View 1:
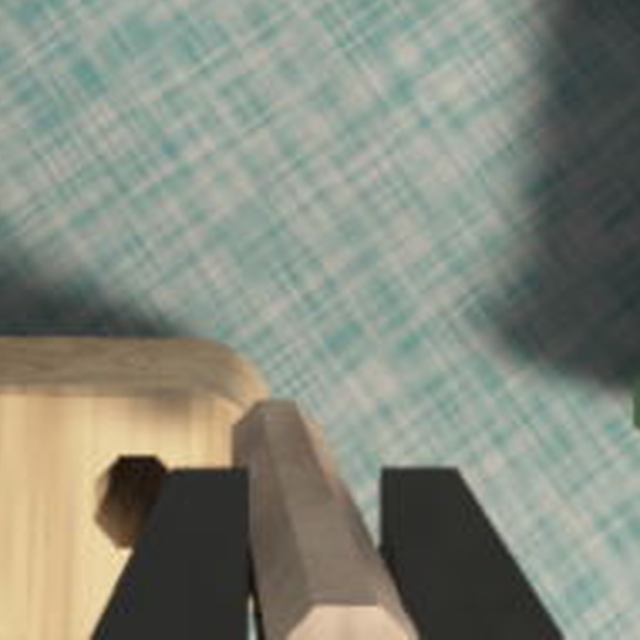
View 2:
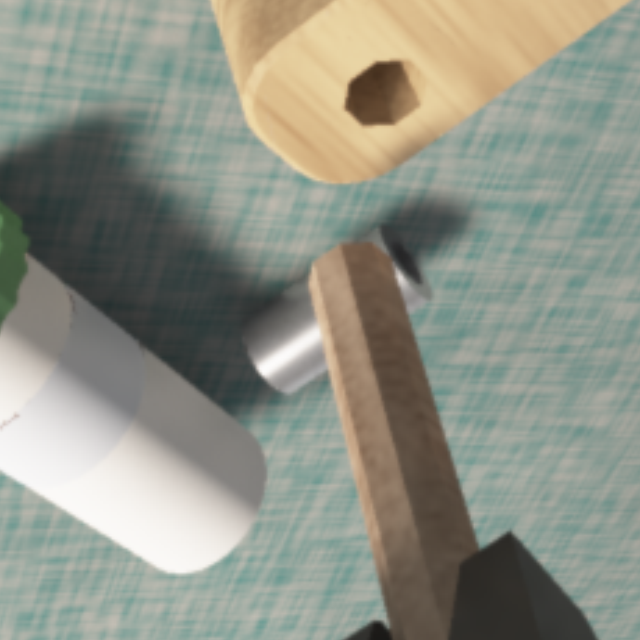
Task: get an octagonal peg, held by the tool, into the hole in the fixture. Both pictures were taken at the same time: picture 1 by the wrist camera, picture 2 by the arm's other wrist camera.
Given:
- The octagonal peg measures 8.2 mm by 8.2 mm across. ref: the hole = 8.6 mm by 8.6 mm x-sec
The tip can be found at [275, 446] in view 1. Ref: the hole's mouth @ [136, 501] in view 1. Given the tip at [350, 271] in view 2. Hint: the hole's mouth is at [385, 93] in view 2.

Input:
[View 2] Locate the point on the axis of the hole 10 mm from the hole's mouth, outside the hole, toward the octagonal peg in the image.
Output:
[413, 156]
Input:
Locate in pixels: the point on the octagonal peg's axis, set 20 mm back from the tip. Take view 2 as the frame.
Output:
[393, 432]
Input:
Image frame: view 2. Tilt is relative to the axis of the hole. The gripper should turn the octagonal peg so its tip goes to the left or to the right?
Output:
So the tip goes to the left.
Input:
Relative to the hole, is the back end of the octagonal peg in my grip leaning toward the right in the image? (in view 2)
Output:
No
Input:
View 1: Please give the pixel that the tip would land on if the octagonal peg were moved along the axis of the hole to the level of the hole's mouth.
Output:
[274, 426]
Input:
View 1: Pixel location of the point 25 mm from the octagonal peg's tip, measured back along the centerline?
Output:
[295, 511]
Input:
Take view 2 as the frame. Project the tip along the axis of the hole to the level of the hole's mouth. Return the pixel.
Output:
[325, 198]
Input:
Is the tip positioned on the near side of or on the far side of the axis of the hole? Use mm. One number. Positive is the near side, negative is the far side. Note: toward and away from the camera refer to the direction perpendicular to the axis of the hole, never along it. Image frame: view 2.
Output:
-11.2
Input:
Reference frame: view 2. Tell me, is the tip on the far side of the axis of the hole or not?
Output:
Yes
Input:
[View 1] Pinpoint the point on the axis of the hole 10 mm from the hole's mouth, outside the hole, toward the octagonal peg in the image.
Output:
[128, 525]
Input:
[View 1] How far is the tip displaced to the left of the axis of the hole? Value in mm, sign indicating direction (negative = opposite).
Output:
-13.3
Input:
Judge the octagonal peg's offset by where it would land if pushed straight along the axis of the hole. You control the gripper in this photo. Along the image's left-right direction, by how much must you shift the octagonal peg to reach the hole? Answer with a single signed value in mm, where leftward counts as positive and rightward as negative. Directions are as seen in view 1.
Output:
+13.3 mm
